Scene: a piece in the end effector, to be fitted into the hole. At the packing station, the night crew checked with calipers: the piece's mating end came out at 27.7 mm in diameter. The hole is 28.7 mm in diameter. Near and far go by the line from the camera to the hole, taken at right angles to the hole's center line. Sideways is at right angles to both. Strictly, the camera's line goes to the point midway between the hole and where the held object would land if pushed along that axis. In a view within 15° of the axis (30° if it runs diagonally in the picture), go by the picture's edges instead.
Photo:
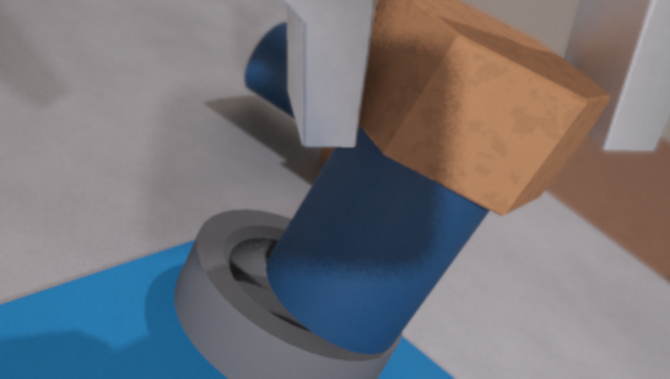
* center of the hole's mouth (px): (299, 276)
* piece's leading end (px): (330, 297)
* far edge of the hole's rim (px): (317, 247)
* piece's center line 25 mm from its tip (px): (398, 195)
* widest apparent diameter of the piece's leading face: 151 px
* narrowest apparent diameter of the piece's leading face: 72 px
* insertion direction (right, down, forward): [-0.35, 0.87, 0.36]
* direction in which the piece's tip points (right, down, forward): [-0.42, 0.83, 0.37]
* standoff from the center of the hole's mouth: 1.2 mm
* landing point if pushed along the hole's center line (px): (328, 301)

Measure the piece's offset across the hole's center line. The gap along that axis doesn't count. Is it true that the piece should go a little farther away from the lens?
Yes

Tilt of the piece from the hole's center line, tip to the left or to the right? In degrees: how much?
4 degrees left

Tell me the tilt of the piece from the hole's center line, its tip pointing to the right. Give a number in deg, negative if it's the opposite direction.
-4
